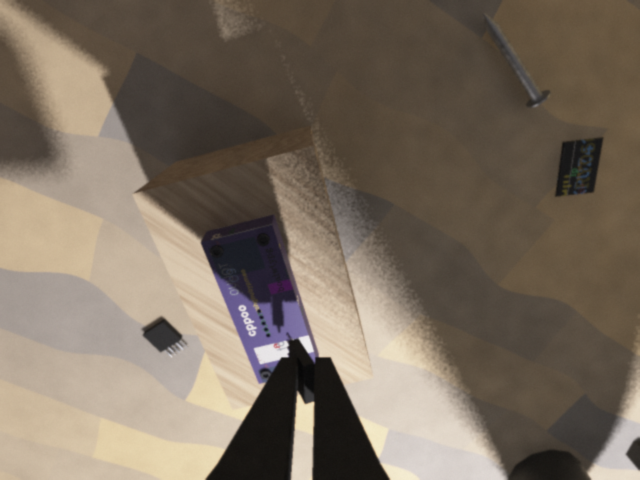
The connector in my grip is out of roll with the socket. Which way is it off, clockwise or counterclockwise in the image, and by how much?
Clockwise, by 14°.

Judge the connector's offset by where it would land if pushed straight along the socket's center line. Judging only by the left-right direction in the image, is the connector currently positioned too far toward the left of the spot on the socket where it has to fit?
No

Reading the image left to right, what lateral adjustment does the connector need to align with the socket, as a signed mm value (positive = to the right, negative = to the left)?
-12.0 mm

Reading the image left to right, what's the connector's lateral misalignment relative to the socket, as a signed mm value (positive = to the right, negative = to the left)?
+12.0 mm

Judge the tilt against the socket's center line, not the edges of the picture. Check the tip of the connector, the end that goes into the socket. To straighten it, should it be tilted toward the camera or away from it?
Toward the camera

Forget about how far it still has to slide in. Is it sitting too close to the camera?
No

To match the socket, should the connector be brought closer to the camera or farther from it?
Closer

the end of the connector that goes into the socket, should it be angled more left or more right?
right

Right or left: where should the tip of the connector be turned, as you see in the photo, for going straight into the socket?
right

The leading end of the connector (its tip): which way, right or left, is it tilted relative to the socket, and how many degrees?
Left, 20°
